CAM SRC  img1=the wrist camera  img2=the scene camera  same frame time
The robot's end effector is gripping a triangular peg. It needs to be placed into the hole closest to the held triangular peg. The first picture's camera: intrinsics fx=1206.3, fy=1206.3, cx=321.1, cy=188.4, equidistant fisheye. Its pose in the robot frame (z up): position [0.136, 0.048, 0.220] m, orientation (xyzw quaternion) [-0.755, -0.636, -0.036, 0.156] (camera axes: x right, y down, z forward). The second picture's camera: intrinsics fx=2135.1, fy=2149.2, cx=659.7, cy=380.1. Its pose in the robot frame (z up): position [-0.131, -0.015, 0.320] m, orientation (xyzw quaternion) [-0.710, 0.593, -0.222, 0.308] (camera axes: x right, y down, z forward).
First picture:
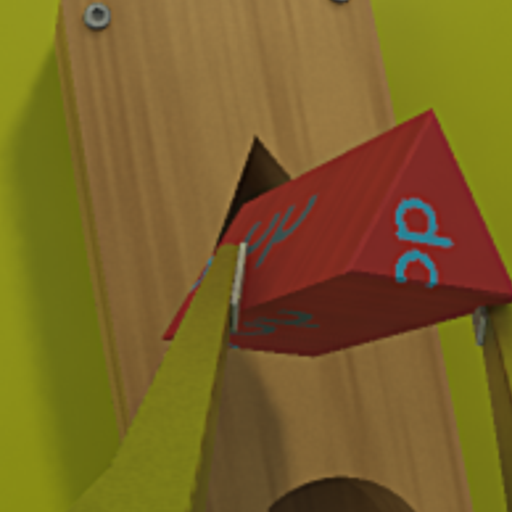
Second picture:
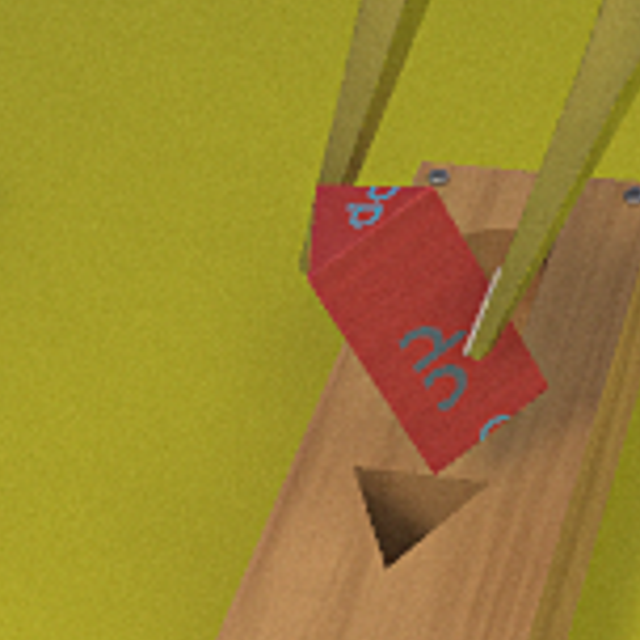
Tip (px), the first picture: [239, 300]
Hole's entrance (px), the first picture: [272, 224]
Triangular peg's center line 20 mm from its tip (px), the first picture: [307, 274]
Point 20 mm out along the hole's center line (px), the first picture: [300, 203]
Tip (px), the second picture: [474, 414]
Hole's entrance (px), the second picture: [409, 505]
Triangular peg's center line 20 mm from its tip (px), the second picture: [427, 338]
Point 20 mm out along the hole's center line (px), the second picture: [394, 430]
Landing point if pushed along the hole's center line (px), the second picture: [481, 462]
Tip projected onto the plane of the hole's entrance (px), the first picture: [224, 308]
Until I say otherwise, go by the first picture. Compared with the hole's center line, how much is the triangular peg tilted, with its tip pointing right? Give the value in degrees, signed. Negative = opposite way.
-17
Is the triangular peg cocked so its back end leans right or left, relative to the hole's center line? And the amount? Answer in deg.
17° right
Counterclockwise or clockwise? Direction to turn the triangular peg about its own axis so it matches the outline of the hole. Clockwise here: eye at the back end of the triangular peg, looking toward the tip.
Counterclockwise
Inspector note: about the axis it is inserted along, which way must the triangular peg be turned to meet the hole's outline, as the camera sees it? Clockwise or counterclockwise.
counterclockwise
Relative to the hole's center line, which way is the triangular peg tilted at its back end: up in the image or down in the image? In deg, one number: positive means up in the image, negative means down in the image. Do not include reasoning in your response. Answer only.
5
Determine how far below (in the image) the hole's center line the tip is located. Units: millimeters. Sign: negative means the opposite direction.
14.2
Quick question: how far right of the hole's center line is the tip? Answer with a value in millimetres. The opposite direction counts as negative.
-7.9
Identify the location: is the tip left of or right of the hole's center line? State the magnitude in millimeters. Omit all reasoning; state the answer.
7.9 mm left
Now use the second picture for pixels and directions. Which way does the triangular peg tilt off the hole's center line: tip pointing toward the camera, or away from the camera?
Toward
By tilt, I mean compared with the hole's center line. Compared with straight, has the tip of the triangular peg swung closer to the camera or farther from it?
closer
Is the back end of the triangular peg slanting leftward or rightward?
It slants leftward.
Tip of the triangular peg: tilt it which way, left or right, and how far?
17° to the left
